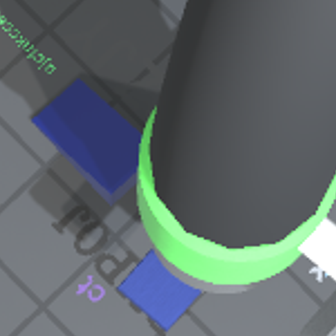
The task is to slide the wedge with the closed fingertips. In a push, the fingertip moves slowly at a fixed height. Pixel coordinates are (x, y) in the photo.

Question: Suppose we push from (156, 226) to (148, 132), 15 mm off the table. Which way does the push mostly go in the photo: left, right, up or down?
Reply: up

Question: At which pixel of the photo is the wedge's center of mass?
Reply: (105, 149)

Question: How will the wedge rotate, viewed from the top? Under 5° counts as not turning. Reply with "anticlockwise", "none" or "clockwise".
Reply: anticlockwise
